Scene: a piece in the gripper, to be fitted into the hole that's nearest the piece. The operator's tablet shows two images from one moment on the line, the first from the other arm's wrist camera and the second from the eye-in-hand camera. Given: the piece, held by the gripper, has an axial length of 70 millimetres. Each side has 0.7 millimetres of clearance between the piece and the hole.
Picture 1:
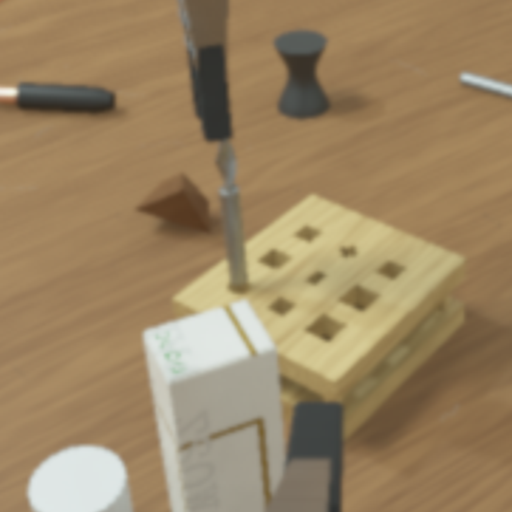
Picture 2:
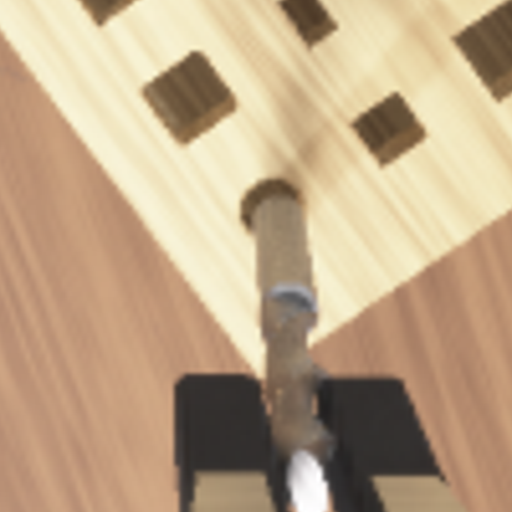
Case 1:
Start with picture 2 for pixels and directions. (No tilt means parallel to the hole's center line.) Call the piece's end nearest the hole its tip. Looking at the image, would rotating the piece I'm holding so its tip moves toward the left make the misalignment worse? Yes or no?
No
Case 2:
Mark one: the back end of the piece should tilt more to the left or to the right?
right
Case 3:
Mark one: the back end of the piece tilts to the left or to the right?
left
